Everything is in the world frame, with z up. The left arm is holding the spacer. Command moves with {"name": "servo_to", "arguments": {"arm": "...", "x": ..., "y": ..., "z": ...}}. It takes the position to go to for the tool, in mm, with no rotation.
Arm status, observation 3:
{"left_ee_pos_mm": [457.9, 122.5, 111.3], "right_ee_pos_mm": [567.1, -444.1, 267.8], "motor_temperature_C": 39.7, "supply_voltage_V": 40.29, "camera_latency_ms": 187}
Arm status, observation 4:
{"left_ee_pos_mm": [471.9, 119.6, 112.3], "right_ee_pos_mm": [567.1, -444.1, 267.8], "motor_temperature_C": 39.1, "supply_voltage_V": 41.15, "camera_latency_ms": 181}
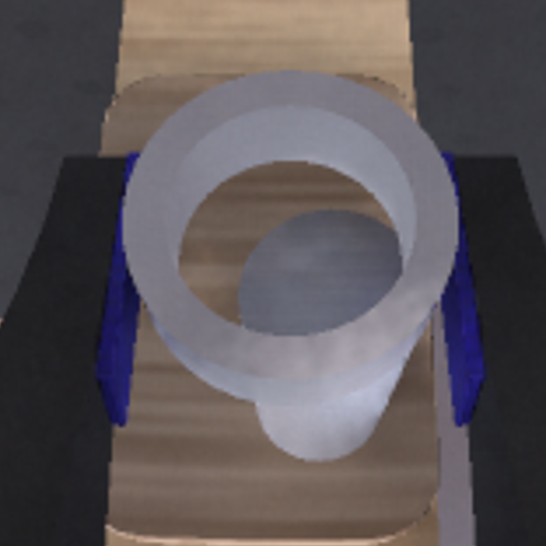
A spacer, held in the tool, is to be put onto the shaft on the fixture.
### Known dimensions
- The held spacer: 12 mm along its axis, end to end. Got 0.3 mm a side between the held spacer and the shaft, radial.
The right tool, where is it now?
[567.1, -444.1, 267.8]

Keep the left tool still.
{"name": "servo_to", "arguments": {"arm": "left", "x": 471.9, "y": 119.6, "z": 112.3}}

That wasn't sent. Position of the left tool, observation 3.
[457.9, 122.5, 111.3]
